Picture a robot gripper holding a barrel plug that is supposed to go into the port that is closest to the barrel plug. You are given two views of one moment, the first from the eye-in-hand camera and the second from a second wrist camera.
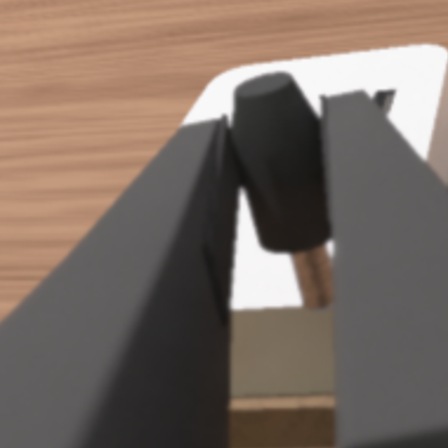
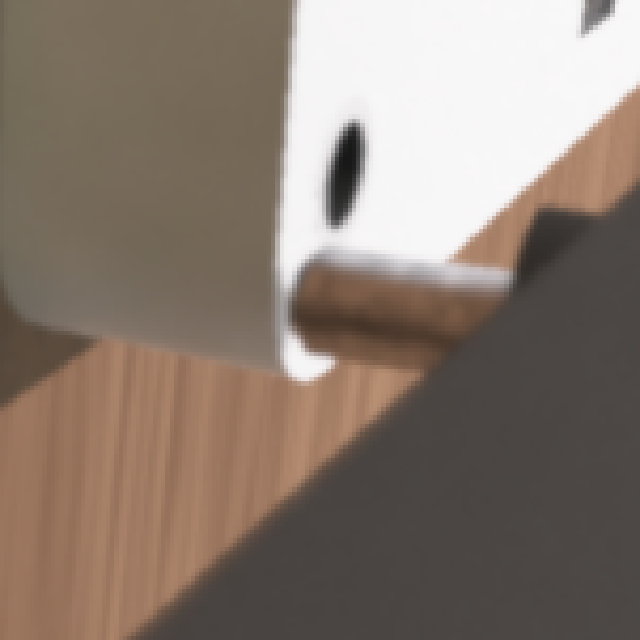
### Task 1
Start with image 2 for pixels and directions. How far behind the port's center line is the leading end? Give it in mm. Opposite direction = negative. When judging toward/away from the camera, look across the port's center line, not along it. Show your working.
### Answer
Image 2: leading end at x=301, y=297, port at x=344, y=175
Image 1: leading end at x=322, y=303, port at x=327, y=268
Let g be the gap along the axis, d the offset away from image 2's camera, and s the offset downward in image 2
s ≈ 6.6 mm
In image 2 it looks -0.8 mm out along the axis: 0.95 g + 0.31 d - 0.01 s = -0.8
In image 1 it looks -1.7 mm across the axis (right is positive): 0.62 d + 0.78 s = -1.7
Solving: g = 2.8 mm, d = -11.0 mm
So: -11.0
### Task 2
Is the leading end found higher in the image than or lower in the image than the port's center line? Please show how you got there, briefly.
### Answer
Leading end at x=301, y=297, port at x=344, y=175
Gap along the axis ≈ 2.8 mm
Pushed straight in, it lands at x=245, y=285
Its miss has a component of 128.4 px toward the bottom of the picture
Scale that way ≈ 19.57 px/mm
Offset = 128.4 / 19.57 = 6.6 mm
So: Lower
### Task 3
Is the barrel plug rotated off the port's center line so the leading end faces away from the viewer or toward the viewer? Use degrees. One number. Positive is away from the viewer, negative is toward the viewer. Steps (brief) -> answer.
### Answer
If it were straight, the barrel plug would be seen about 72° from end-on
It's seen about 73° from end-on
Its rear end leans 73 - 72 = 1° away from the viewer, so its leading end points toward the viewer
So: -1
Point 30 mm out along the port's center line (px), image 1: x=283, y=82
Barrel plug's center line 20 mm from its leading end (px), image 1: x=286, y=168
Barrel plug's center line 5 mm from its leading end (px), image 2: x=404, y=313
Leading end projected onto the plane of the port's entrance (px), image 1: x=326, y=320
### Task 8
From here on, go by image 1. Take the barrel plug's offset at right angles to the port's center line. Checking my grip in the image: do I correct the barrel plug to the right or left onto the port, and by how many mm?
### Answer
Right, 1.8 mm
